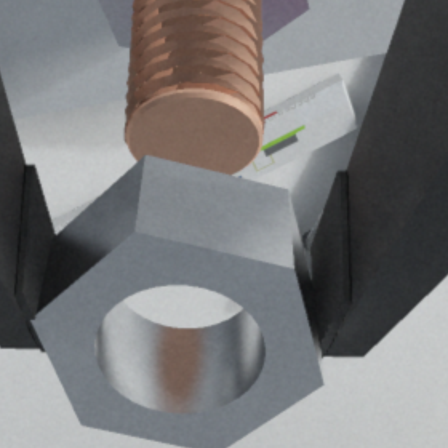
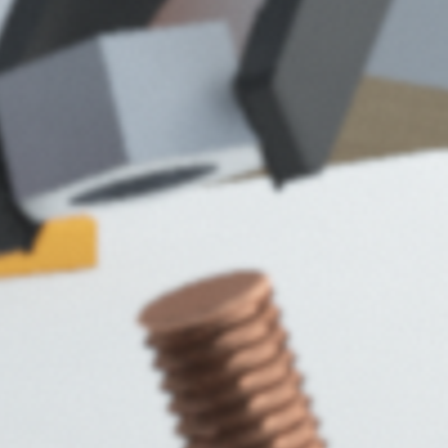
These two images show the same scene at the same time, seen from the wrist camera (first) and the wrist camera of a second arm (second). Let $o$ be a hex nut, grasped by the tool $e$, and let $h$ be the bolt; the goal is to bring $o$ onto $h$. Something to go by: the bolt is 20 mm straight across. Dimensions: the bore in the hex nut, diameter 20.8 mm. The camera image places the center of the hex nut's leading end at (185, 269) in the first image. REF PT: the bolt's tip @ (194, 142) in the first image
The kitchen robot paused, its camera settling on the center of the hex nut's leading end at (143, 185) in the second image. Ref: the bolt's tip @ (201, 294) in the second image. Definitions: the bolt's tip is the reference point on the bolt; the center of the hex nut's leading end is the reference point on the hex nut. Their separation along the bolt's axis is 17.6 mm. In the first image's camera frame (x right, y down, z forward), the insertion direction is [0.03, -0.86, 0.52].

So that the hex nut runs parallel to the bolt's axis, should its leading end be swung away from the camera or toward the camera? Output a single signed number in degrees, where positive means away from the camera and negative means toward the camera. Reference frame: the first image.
-20
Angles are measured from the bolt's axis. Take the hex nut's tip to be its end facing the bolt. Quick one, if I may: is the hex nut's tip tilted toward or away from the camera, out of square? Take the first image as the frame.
Away
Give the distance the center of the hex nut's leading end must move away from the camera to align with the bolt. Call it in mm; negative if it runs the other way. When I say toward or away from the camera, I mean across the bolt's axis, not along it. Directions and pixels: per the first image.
-5
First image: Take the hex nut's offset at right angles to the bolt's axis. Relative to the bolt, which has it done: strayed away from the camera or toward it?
away
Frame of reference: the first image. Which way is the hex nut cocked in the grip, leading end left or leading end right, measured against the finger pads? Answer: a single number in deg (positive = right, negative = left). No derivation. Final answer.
1
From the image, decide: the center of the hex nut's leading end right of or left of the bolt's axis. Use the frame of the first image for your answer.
left
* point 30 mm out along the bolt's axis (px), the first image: (190, 329)
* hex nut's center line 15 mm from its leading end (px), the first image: (180, 342)
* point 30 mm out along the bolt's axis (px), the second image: (129, 86)
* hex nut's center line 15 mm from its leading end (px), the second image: (117, 77)
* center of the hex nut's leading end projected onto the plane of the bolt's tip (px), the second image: (185, 308)
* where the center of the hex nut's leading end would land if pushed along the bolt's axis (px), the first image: (187, 167)
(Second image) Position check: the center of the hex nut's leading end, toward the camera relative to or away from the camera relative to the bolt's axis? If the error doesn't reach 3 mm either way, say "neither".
toward
